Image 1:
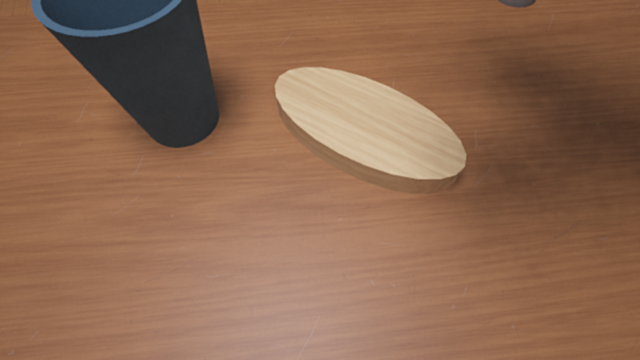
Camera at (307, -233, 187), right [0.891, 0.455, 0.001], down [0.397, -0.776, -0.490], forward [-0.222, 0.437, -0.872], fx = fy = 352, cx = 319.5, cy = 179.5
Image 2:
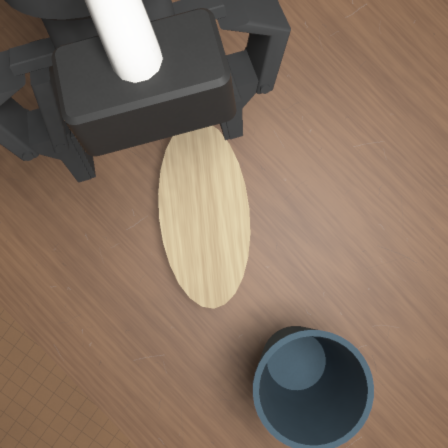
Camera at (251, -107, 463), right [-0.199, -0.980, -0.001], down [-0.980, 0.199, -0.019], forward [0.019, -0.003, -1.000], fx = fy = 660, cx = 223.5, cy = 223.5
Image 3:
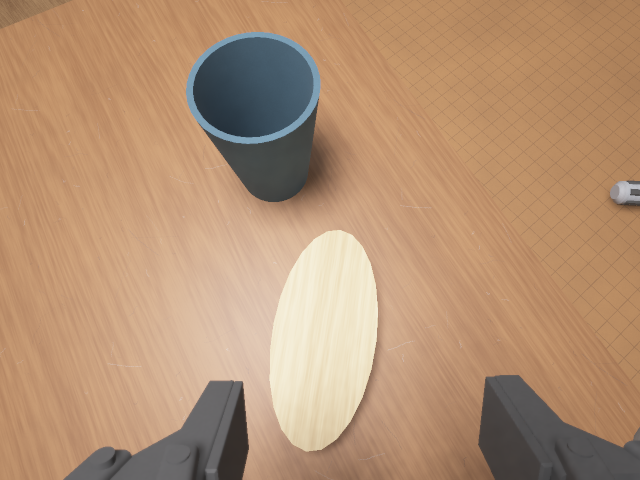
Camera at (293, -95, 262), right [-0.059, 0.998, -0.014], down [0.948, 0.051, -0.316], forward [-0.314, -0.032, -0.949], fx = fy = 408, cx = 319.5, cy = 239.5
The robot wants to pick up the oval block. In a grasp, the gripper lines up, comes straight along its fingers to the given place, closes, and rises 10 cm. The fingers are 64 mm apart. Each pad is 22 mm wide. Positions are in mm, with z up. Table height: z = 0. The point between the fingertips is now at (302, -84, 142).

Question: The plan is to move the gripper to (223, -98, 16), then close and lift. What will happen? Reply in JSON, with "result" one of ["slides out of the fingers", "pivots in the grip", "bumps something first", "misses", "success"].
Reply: {"result": "success"}

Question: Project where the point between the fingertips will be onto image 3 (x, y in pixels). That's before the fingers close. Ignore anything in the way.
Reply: (327, 258)

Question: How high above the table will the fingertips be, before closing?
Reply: 16 mm

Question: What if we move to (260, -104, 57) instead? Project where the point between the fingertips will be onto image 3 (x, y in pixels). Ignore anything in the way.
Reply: (310, 304)

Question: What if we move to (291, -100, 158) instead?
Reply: (302, 367)

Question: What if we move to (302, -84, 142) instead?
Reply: (363, 412)

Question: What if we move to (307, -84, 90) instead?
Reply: (351, 414)
